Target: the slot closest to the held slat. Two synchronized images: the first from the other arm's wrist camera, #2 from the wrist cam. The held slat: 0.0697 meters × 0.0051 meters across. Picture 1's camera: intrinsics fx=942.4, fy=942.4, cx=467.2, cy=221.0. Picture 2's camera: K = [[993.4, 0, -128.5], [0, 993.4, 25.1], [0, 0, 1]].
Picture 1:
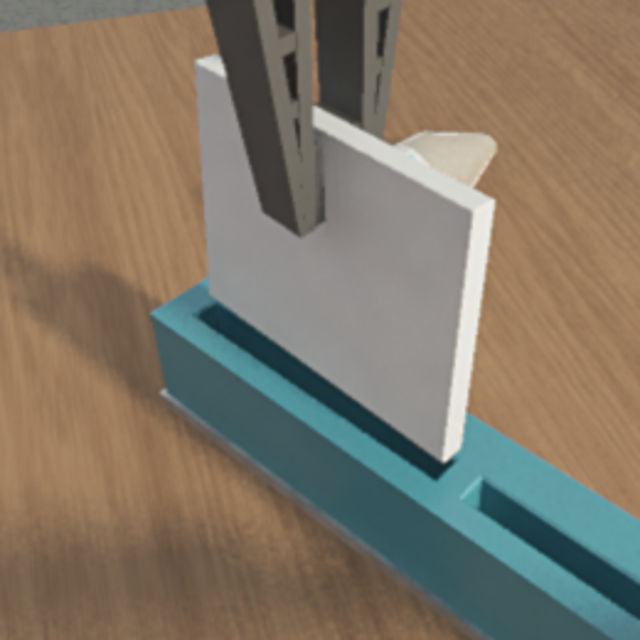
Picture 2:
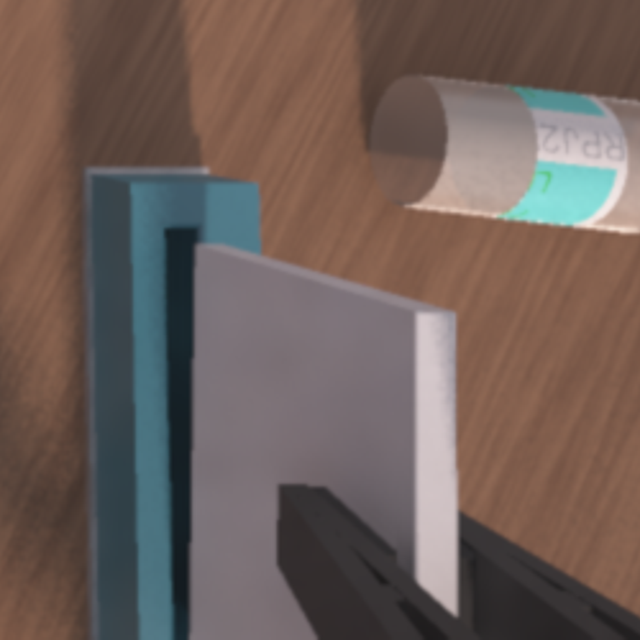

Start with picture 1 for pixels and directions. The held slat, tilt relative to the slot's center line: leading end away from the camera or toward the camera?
Toward
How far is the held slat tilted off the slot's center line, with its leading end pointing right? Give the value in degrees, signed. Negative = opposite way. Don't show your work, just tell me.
-3
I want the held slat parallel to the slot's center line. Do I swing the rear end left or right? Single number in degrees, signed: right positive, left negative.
-3
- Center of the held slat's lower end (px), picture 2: (206, 450)
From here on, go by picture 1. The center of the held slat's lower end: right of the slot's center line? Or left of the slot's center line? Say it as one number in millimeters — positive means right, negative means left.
2.2
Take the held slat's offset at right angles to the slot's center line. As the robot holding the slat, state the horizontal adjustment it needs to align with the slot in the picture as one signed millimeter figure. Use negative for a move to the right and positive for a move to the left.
+2.2 mm
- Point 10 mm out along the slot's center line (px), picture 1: (313, 348)
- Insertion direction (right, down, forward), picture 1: [-0.05, 0.79, 0.61]
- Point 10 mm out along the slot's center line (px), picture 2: (209, 451)
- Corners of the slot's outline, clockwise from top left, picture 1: (194, 314), (215, 300), (455, 459), (435, 479)
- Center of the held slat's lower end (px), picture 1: (325, 365)
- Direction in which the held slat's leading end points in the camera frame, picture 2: [-0.13, 0.08, 0.99]
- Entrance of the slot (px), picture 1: (315, 382)
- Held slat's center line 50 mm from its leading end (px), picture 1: (329, 159)
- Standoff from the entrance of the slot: 4.8 mm
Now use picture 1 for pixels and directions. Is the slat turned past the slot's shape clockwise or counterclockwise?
clockwise
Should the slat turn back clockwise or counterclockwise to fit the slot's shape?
counterclockwise
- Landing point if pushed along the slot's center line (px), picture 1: (326, 381)
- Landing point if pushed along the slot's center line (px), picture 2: (195, 441)
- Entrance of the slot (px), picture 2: (187, 431)
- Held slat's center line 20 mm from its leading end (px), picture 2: (267, 496)
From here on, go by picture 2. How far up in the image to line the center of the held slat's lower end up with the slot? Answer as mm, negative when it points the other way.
1.6
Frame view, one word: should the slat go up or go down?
up
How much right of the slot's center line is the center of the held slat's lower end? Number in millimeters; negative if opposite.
1.5
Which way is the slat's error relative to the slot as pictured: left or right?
Right
